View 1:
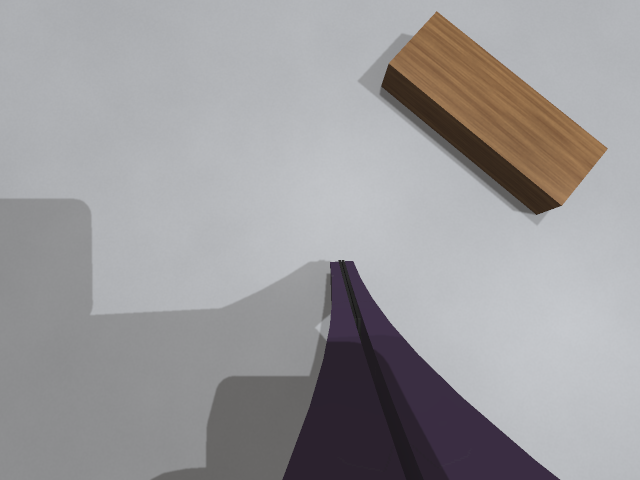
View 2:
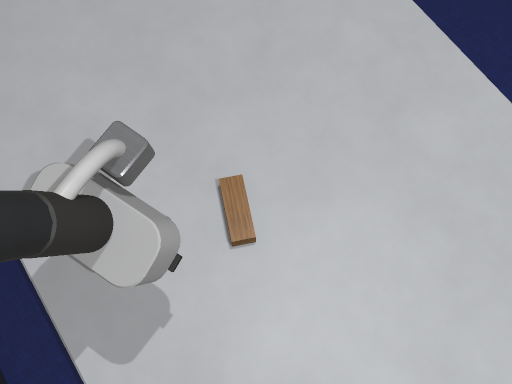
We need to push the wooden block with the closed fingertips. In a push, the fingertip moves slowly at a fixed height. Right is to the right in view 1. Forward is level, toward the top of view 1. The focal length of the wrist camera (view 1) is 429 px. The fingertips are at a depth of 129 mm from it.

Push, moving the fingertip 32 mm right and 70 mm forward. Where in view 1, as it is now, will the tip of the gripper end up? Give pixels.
[439, 65]

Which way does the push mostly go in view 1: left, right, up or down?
up

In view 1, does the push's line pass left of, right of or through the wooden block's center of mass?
Left of it

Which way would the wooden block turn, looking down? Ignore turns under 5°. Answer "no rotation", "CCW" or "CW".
CW
